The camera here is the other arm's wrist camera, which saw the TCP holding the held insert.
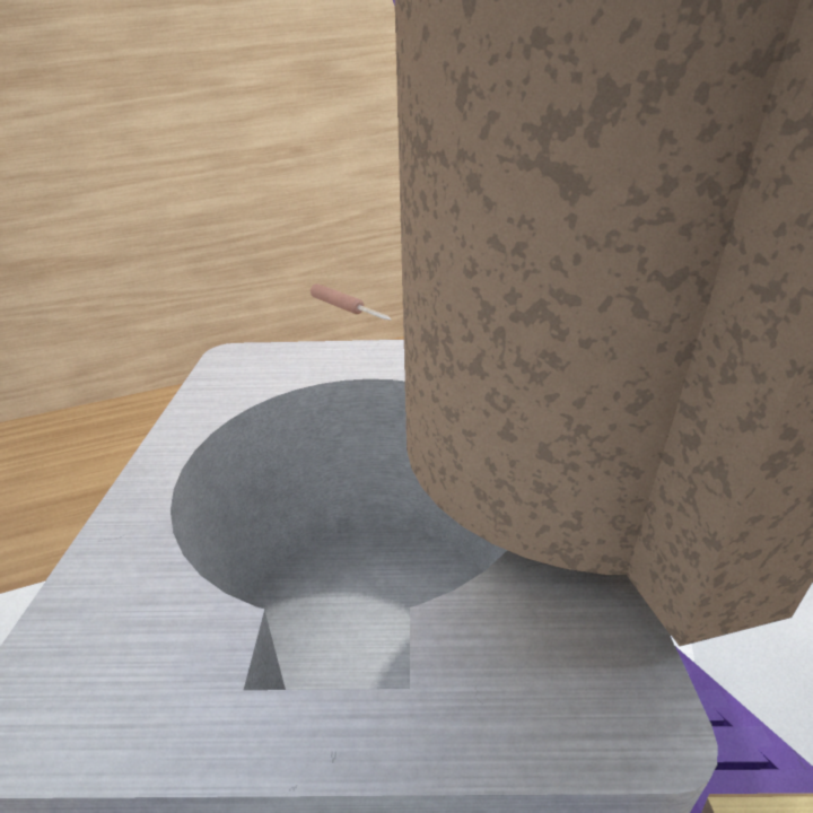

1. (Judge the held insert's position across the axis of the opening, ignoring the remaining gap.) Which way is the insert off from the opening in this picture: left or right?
right

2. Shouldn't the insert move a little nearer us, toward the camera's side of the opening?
Yes

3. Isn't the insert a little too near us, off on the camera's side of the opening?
No

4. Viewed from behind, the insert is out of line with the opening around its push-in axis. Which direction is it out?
Counterclockwise
